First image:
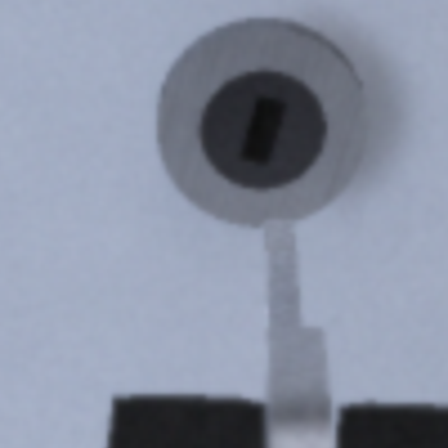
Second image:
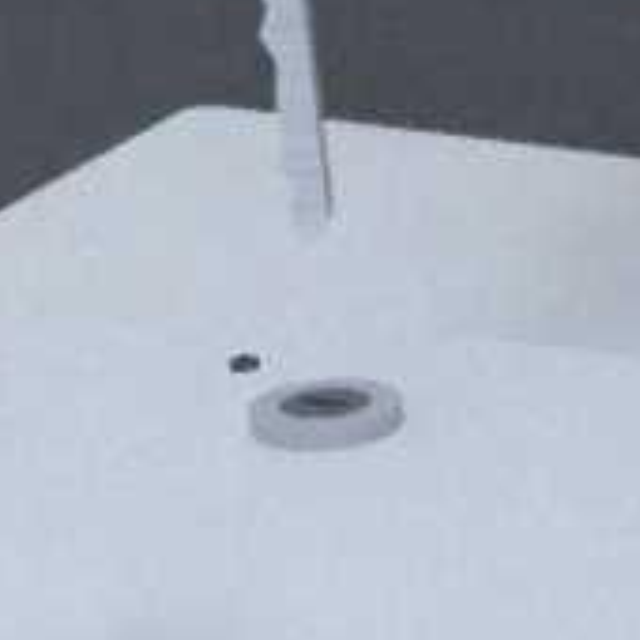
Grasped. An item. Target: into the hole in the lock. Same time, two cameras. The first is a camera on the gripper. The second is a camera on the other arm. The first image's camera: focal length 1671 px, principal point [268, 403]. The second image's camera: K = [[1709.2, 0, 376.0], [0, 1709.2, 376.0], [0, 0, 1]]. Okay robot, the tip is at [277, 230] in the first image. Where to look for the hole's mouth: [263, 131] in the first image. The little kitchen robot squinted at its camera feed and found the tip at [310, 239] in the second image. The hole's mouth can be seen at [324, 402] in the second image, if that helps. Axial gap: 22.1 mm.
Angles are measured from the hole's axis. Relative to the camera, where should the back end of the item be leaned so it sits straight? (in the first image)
Away from the camera
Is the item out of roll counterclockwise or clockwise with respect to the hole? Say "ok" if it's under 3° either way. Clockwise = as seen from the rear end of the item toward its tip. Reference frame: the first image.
counterclockwise
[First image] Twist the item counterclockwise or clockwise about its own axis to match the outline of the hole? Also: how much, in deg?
clockwise, 16°
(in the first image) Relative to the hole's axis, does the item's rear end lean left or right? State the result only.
left
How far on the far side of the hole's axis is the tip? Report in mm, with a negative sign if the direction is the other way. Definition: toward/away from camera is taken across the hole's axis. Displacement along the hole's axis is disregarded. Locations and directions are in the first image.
0.0
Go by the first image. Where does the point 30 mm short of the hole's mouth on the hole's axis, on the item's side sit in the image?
[286, 271]
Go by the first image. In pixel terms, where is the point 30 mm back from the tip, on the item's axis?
[288, 405]
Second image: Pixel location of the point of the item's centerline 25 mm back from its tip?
[286, 42]
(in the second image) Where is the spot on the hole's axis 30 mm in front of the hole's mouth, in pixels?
[305, 178]
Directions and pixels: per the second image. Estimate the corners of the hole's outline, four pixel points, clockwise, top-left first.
[297, 403], [310, 396], [352, 402], [339, 409]
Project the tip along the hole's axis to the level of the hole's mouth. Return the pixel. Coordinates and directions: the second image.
[324, 403]
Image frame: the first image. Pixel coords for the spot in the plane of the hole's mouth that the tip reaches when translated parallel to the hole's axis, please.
[262, 131]
